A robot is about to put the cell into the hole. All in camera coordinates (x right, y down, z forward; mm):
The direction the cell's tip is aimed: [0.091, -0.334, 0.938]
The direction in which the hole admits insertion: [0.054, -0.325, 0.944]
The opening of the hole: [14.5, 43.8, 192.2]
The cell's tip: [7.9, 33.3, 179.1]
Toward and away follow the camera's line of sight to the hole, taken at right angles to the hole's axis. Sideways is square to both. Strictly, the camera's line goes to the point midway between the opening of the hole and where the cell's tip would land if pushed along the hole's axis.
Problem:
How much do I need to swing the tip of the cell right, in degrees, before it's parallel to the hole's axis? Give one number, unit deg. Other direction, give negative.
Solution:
-2
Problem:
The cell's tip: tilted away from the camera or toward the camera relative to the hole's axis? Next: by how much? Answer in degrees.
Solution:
1° toward
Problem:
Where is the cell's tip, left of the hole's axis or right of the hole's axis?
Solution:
Left
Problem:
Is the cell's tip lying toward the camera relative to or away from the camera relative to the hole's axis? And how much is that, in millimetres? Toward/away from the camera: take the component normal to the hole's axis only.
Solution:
14.4 mm toward
